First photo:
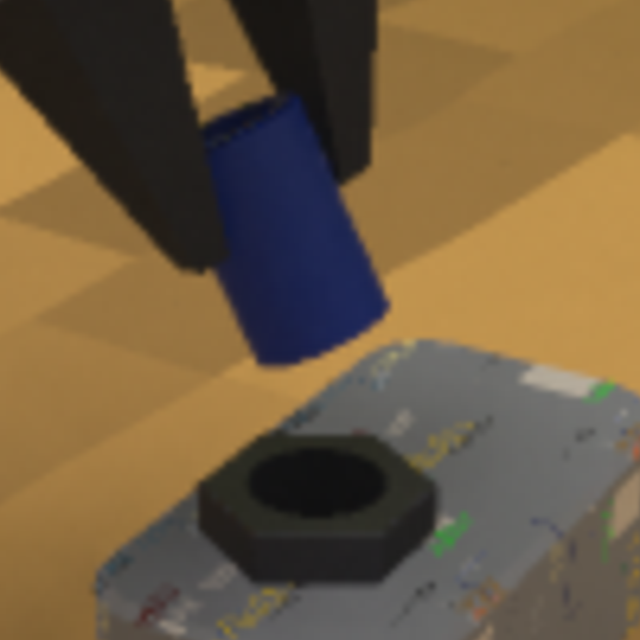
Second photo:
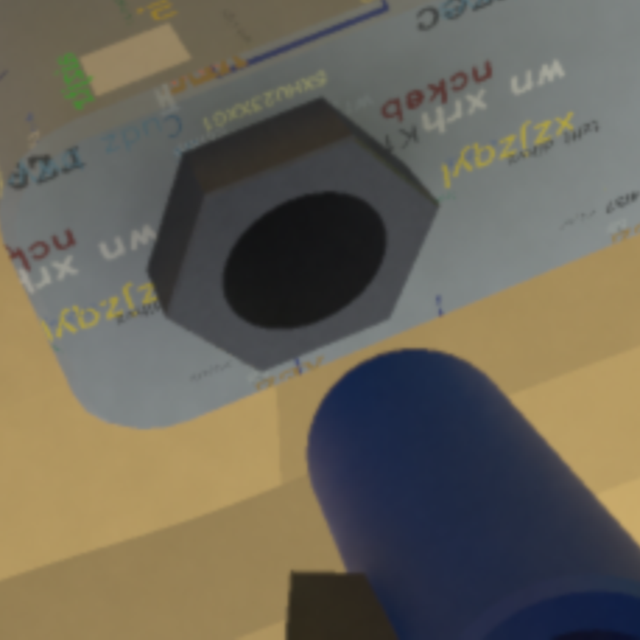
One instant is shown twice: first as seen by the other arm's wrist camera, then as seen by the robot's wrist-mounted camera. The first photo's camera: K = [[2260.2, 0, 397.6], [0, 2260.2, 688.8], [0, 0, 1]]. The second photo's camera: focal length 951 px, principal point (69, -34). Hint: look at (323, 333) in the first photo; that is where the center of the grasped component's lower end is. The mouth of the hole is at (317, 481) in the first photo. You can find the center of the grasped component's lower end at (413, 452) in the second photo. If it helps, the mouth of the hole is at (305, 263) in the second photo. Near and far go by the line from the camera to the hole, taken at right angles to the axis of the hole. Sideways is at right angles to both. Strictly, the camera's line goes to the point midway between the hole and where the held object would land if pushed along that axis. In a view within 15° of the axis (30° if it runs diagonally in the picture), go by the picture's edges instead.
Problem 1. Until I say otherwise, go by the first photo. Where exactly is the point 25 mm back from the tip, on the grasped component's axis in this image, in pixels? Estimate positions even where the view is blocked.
(241, 157)
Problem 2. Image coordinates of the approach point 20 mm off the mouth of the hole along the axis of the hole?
(317, 348)
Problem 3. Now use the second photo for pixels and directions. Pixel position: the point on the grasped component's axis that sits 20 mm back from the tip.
(517, 619)
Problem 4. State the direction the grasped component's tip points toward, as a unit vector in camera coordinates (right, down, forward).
[0.01, -0.05, 1.00]
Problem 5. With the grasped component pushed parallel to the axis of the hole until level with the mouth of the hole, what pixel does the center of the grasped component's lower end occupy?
(303, 272)
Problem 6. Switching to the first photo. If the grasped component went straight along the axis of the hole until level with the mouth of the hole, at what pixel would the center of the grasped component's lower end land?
(323, 485)
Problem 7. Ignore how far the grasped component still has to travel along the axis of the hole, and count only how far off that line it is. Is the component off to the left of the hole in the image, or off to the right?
It's off to the right.
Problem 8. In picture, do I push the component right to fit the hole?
No
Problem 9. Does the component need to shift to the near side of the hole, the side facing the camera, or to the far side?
far
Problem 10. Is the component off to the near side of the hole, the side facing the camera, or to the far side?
near
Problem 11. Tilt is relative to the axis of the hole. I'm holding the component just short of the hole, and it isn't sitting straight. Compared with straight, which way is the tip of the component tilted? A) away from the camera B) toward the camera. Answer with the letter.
B
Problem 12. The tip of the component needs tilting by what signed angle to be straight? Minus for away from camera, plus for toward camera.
-9°
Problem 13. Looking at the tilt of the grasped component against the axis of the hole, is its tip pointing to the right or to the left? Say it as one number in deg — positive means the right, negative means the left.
24
